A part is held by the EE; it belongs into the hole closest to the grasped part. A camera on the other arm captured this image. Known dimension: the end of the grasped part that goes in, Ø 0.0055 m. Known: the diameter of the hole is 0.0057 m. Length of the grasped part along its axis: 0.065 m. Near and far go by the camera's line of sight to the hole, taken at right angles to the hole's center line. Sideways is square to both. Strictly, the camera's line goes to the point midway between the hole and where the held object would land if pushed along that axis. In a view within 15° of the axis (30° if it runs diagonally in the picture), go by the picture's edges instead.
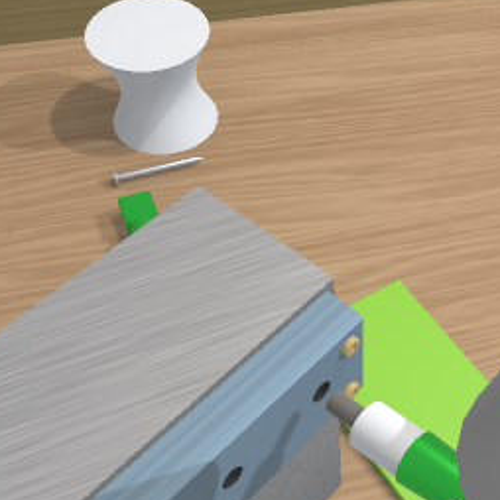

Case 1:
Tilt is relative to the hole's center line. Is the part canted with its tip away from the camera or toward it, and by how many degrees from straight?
Tip away from the camera, 5.5°

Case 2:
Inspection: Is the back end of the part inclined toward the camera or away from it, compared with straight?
The back end is inclined 5.5° toward the camera.

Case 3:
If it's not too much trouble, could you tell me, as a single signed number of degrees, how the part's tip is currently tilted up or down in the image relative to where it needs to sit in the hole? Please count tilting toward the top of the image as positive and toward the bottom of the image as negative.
-1.6°

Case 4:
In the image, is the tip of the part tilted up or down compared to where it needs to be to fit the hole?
down

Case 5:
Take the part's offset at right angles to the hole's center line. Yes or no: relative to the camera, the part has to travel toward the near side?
No

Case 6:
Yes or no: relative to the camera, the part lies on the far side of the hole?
No
